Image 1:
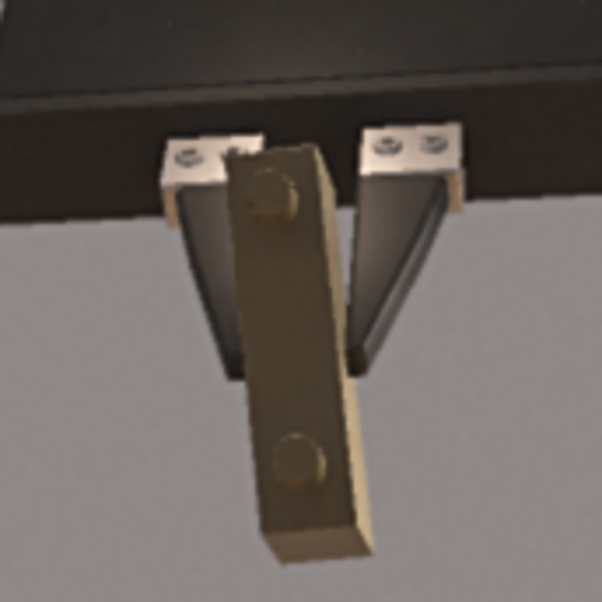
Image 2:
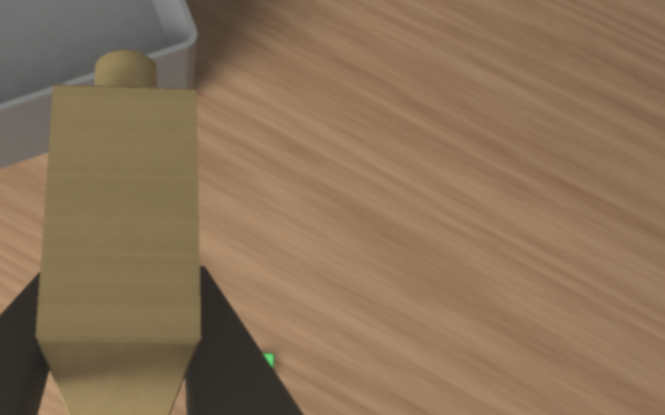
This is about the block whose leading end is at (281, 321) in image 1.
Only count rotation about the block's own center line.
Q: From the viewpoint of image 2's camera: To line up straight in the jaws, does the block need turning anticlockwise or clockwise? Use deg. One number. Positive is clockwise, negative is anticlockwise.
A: -4
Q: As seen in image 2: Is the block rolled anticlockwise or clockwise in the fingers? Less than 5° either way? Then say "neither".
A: neither
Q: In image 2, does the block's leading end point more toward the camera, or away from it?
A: away
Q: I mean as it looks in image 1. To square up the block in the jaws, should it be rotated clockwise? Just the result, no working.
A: yes
